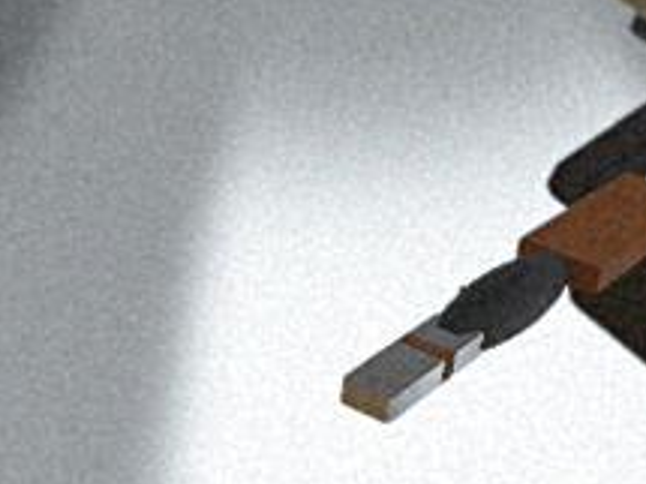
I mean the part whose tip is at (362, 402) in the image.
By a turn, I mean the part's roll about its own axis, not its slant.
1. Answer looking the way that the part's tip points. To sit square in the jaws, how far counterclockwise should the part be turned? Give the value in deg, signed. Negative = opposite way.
17
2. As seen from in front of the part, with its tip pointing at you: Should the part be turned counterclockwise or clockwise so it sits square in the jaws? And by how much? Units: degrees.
Clockwise, 17°
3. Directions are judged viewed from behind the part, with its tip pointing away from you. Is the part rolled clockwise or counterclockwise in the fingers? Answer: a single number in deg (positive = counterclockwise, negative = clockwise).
-17
